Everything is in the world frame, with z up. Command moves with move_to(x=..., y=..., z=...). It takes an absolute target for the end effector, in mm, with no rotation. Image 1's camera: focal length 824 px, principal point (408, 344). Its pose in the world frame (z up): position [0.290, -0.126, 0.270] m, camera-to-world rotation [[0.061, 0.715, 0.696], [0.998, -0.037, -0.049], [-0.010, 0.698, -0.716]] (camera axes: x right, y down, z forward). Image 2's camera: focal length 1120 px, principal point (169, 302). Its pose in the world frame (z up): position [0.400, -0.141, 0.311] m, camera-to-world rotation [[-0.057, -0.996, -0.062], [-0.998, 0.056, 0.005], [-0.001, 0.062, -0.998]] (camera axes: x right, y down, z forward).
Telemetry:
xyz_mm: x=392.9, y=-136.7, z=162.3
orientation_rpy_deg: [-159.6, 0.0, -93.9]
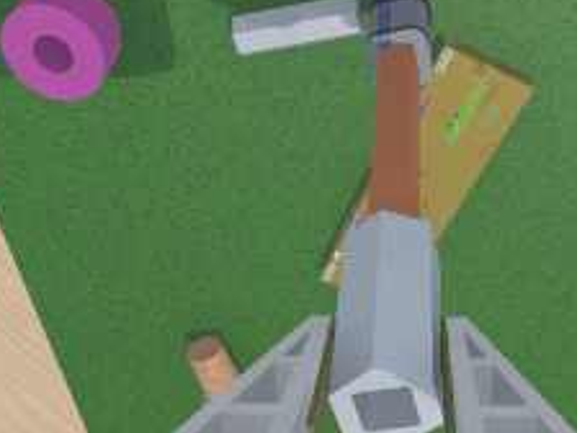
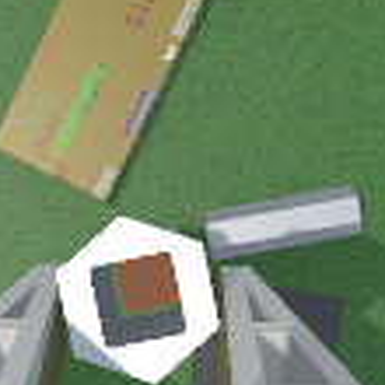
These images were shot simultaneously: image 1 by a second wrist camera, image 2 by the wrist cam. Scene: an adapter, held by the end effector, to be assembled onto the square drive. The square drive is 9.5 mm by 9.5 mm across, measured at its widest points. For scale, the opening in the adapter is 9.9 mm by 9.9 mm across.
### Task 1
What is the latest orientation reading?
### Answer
[-159.6, 0.0, -93.9]
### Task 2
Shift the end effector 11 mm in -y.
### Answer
move_to(x=392.9, y=-147.7, z=162.3)
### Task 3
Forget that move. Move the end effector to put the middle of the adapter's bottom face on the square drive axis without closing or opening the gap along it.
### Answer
move_to(x=392.8, y=-136.6, z=162.3)
